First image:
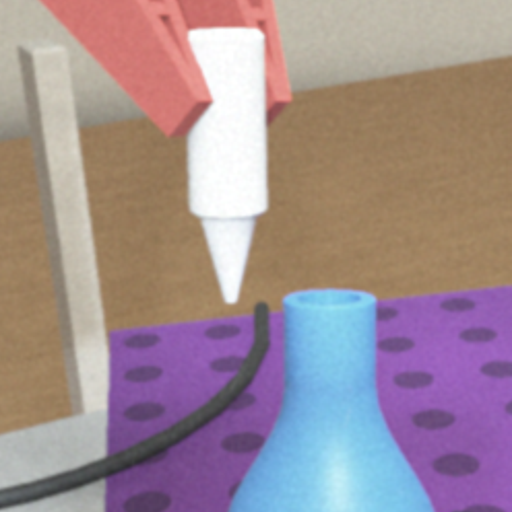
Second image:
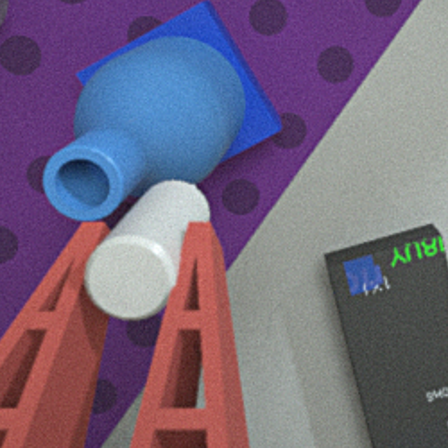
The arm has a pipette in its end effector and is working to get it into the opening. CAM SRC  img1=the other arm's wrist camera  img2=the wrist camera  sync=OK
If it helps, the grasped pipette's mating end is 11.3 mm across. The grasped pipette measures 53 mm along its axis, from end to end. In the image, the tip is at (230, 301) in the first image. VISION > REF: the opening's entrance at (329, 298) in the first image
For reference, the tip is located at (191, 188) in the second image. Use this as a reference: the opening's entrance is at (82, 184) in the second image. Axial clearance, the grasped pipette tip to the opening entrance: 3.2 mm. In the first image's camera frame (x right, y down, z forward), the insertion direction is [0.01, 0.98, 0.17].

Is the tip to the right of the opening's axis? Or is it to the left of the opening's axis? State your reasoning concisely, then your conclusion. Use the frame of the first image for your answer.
Tip at (230, 301), opening at (329, 298)
Gap along the axis ≈ 3.2 mm
Pushed straight in, it lands at (231, 316)
Its miss has a component of 98.5 px to the left
Scale that way ≈ 4.82 px/mm
Offset = 98.5 / 4.82 = 20.4 mm
Answer: left
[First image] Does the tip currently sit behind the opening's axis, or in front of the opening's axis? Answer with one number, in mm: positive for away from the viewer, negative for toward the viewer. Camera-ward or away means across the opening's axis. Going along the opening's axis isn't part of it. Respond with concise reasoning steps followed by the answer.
The first image: tip at (230, 301), opening at (329, 298)
The second image: tip at (191, 188), opening at (82, 184)
Let g be the gap along the axis, d the offset away from the first image's camera, and s the offset to the right in the first image
s ≈ -20.4 mm
In the first image it looks -0.5 mm out along the axis: 0.98 g + 0.18 d + 0.01 s = -0.5
In the second image it looks -16.9 mm out along the axis: 0.51 g + 0.85 d + 0.11 s = -16.9
Solving: g = 3.2 mm, d = -19.2 mm
Answer: -19.2
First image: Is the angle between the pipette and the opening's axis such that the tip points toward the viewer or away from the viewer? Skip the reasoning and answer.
away
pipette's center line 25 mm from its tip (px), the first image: (227, 178)
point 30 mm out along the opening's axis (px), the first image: (328, 159)
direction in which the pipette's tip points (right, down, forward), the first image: [0.01, 0.96, 0.27]
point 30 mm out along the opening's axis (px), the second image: (21, 236)
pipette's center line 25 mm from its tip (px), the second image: (167, 223)
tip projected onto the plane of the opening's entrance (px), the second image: (194, 184)
